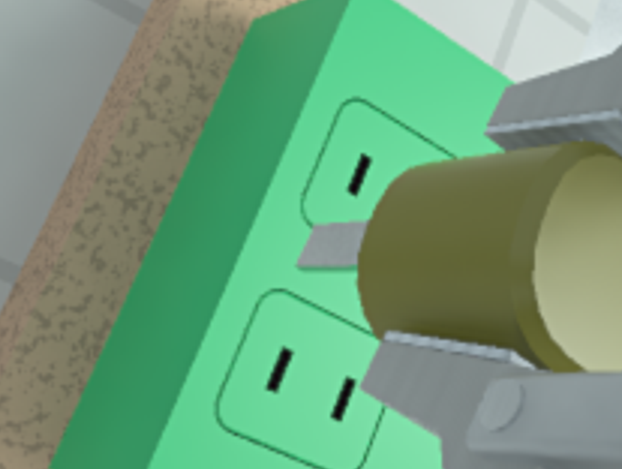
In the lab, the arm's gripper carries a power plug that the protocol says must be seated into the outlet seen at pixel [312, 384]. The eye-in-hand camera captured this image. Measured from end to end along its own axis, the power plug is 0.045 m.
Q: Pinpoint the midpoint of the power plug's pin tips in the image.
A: (341, 272)
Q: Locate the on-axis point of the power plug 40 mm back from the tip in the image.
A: (576, 269)
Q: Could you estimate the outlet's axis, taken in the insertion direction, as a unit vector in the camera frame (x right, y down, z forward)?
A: [-0.49, 0.04, 0.87]
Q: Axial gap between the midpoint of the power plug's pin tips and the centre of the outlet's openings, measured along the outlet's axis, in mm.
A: 26.9 mm
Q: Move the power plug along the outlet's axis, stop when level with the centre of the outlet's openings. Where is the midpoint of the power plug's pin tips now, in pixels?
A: (254, 266)
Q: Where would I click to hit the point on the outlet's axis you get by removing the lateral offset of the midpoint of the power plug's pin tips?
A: (406, 410)
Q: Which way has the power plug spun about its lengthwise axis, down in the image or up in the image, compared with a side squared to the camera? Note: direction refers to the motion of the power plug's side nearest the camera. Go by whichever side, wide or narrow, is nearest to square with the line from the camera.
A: up
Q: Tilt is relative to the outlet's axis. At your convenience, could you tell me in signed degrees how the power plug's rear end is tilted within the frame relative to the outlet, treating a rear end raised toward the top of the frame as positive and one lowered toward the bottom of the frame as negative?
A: +4°
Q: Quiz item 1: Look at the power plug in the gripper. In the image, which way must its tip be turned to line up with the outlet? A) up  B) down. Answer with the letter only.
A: A
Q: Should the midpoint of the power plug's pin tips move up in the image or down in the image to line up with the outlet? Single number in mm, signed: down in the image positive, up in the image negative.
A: 16.4
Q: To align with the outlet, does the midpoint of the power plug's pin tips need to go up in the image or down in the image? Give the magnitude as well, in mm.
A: down, 16.4 mm
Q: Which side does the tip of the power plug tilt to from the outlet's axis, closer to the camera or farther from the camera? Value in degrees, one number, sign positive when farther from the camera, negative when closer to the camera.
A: -6
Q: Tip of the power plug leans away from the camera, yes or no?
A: No
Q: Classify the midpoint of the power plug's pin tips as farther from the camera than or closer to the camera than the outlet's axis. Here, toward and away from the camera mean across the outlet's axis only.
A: closer
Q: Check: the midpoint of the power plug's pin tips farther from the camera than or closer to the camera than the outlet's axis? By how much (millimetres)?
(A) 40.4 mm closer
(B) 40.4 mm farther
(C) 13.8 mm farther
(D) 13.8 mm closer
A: D
